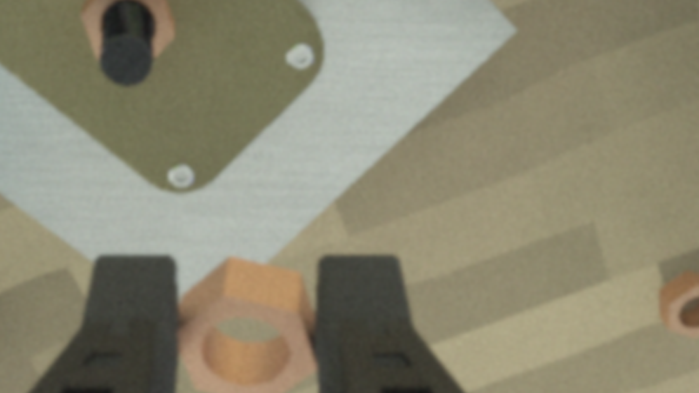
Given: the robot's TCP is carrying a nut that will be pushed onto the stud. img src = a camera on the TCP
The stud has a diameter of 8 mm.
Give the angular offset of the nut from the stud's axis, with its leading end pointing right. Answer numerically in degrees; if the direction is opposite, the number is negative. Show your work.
Leading end at (250, 310)
10 mm back along its center line: (242, 373)
If it were straight, that would be at (258, 366)
The difference has a component of 15.5 px left
At about 10.3 px/mm, that's 15.5 / 10.3 = 1.5 mm
Its back end leans asin(1.5 / 10) = 9° that way, so its leading end points right
Answer: +9
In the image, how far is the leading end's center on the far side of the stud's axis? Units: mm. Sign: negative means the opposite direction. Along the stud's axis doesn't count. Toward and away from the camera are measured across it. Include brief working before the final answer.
Leading end at (250, 310), stud at (126, 61)
Gap along the axis ≈ 57.1 mm
Pushed straight on, it lands at (222, 100)
Its miss has a component of 41.6 px to the far side
Scale that way ≈ 6.51 px/mm
Offset = 41.6 / 6.51 = 6.4 mm
Answer: +6.4
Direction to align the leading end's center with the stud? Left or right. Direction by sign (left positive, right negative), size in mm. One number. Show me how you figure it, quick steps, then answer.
Leading end at (250, 310), stud at (126, 61)
Gap along the axis ≈ 57.1 mm
Pushed straight on, it lands at (222, 100)
Its miss has a component of 94.0 px right
Scale that way ≈ 6.87 px/mm
Offset = 94.0 / 6.87 = 13.7 mm
Answer: +13.7
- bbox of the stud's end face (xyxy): [99, 36, 152, 86]
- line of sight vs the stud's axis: 20°
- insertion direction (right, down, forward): [-0.07, -0.53, 0.84]
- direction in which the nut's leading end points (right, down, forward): [0.08, -0.61, 0.79]
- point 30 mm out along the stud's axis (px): (121, 149)
